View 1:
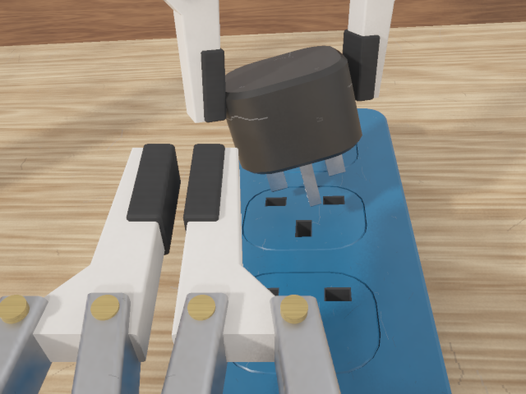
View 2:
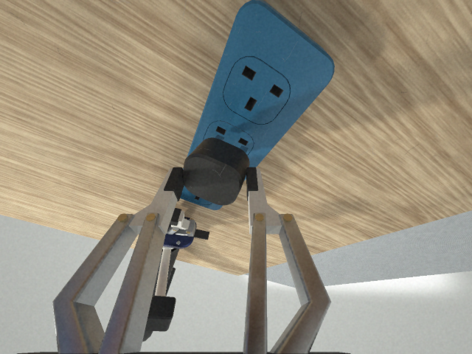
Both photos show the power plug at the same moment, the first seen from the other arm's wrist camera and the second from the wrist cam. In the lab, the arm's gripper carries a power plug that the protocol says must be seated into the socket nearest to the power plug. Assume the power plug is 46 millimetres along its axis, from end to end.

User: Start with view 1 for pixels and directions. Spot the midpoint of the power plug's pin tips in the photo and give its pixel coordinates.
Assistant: x=311, y=191

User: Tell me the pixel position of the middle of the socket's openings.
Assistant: x=304, y=215

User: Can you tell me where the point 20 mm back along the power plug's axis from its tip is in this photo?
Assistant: x=298, y=140

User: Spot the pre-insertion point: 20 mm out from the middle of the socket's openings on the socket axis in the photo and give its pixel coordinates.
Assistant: x=301, y=169

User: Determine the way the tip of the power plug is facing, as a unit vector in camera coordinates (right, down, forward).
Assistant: [0.26, 0.87, 0.43]

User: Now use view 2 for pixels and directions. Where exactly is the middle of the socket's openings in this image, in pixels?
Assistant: x=228, y=143

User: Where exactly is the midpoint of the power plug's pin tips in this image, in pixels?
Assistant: x=229, y=152

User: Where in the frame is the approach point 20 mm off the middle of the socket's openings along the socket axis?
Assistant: x=224, y=158

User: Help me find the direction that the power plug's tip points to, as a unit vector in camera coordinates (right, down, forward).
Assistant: [0.23, -0.60, 0.76]

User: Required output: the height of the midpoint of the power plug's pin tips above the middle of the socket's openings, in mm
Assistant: 10.3 mm

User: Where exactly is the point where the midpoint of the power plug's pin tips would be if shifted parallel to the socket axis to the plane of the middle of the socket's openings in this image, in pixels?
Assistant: x=231, y=145

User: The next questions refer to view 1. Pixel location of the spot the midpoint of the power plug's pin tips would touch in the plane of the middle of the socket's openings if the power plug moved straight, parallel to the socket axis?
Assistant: x=312, y=214

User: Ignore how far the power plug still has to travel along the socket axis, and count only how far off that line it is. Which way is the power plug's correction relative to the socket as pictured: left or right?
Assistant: Left

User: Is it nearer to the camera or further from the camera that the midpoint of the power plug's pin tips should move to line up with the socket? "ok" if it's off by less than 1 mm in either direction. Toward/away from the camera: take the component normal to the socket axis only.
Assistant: ok

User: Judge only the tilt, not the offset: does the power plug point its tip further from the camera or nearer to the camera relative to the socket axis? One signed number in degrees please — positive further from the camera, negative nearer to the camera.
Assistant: -6.7

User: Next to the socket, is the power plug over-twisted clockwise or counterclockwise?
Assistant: counterclockwise

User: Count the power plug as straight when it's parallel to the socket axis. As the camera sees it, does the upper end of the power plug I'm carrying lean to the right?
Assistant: No

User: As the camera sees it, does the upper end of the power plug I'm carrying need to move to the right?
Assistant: Yes

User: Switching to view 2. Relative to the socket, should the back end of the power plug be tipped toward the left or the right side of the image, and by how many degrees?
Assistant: Toward the right side, 9.3 degrees

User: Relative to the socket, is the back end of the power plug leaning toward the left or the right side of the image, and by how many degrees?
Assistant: Toward the left side, 9.3 degrees
